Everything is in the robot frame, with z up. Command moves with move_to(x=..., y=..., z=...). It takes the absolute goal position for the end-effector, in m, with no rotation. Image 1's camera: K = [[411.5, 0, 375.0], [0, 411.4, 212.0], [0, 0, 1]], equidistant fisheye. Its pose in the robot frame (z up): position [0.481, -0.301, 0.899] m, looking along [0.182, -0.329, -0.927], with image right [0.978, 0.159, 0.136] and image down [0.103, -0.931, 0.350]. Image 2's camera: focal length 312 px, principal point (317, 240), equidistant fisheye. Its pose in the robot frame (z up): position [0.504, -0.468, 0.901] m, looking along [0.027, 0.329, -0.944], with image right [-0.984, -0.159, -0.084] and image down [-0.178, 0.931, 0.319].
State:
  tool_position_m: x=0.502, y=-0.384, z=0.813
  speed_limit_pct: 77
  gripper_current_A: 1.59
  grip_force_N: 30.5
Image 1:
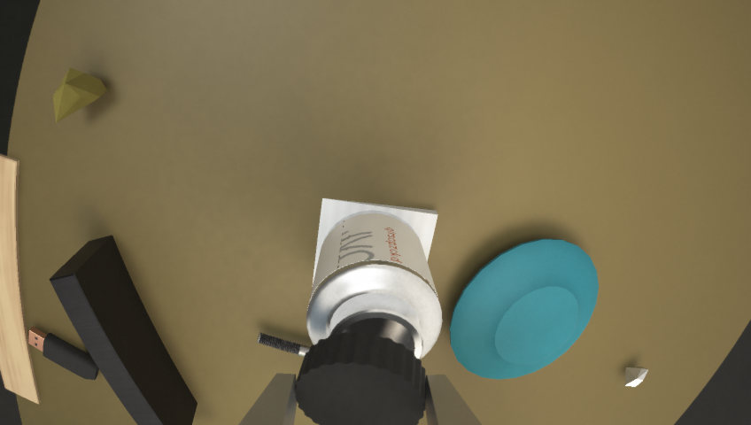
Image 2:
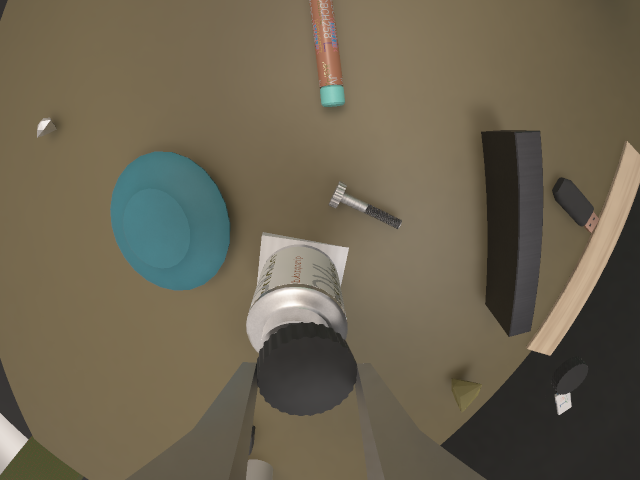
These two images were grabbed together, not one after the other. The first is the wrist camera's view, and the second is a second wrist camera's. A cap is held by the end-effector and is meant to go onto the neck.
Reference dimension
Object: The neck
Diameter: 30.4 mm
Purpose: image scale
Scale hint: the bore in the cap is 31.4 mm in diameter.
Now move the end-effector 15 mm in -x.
move_to(x=0.487, y=-0.384, z=0.813)
